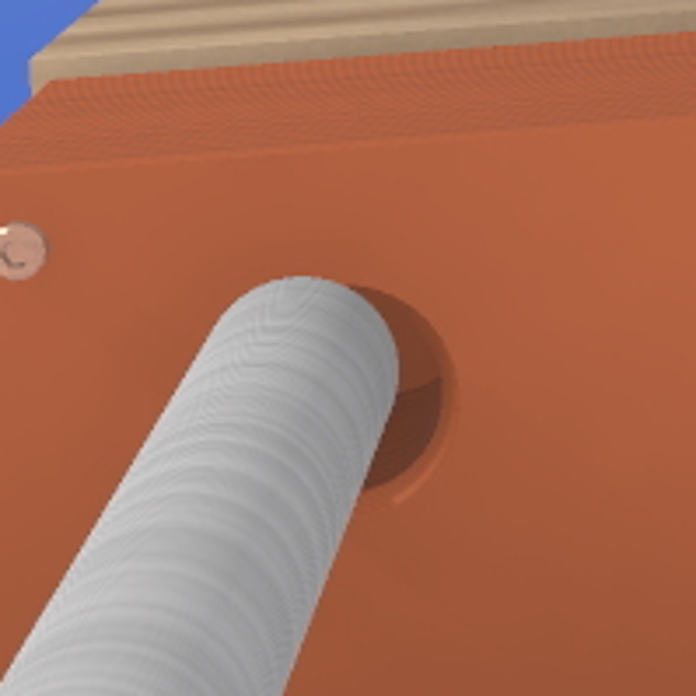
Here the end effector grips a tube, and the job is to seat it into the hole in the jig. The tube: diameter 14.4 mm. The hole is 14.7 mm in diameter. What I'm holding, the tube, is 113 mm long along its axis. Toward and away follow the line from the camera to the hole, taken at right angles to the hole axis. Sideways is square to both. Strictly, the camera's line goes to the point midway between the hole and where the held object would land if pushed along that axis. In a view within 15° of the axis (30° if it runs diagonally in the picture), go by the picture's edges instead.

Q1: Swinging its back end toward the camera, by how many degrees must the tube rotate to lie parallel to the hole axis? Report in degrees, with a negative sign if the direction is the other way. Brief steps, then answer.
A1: If it were straight, the tube would be seen about 22° from end-on
It's seen about 22° from end-on
Its back end leans 22 - 22 = 0°
Answer: 0
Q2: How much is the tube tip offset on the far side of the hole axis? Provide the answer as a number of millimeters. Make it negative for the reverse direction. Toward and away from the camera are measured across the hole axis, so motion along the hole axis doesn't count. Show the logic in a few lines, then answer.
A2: Tip at (300, 374), hole at (340, 402)
Gap along the axis ≈ 0.3 mm
Pushed straight in, it lands at (300, 372)
Its miss has a component of 10.0 px toward the camera
Scale that way ≈ 13.64 px/mm
Offset = 10.0 / 13.64 = 0.7 mm
Answer: -0.7
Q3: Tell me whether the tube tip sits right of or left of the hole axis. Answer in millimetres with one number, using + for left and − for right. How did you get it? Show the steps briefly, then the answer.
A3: Tip at (300, 374), hole at (340, 402)
Gap along the axis ≈ 0.3 mm
Pushed straight in, it lands at (300, 372)
Its miss has a component of 48.8 px left
Scale that way ≈ 13.55 px/mm
Offset = 48.8 / 13.55 = 3.6 mm
Answer: 3.6
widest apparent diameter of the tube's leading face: 199 px
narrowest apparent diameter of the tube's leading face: 192 px
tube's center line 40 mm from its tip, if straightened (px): (169, 617)
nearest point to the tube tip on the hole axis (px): (339, 404)
